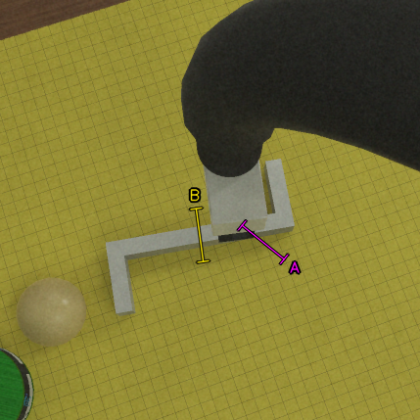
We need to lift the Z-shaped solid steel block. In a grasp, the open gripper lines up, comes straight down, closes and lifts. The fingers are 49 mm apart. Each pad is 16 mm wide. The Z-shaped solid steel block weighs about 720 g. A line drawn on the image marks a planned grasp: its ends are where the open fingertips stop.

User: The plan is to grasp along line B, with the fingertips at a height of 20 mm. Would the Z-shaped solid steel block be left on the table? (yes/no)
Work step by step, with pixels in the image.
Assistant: Open fingertips: (196, 208) and (203, 261)
Way in: clear.
The fingers overlap it by 4 mm from their tips.
Width at the pads: 14 mm
Once gripped, the pads press on it head-on.
Weight: about 720 g
Center of mass: (200, 236), 1 mm horizontally from the middle of where it's gripped
The pads can hold that.
Answer: no
